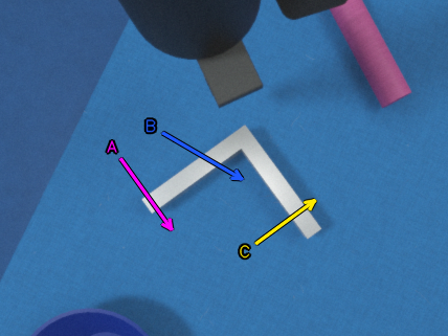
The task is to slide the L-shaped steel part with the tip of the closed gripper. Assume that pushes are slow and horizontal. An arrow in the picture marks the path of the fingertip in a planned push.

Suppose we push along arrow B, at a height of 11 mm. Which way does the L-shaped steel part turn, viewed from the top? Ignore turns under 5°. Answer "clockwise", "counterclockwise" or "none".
none

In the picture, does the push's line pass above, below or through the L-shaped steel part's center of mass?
Through it

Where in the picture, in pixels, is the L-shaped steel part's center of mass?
[237, 178]

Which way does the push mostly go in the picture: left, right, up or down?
right

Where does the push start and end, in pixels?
From [163, 133] to [241, 178]
